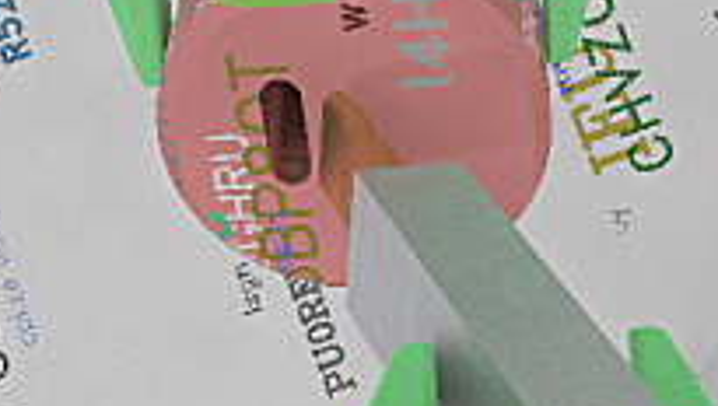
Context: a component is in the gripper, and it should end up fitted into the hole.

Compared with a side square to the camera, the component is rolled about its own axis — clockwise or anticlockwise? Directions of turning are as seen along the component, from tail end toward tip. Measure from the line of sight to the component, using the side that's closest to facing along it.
clockwise
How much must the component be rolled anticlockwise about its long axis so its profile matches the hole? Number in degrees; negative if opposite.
10.8
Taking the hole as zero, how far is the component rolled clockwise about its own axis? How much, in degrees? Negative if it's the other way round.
10.8
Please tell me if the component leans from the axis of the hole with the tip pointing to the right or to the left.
left
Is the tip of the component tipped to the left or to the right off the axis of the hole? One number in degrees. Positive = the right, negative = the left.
-20.3
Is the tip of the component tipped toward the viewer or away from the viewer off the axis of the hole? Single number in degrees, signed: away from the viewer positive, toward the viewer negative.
7.6
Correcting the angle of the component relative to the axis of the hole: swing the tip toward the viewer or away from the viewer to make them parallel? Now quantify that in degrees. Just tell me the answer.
7.6° toward
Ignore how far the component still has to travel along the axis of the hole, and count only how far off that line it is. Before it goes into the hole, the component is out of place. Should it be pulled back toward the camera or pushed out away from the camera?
Pushed out
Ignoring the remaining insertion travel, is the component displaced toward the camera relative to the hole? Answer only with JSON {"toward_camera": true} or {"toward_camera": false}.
{"toward_camera": true}
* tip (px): (335, 141)
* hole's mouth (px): (286, 133)
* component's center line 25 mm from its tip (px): (417, 256)
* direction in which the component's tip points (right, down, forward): [-0.41, -0.52, 0.75]
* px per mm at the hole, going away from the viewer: 7.8
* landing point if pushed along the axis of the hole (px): (336, 124)
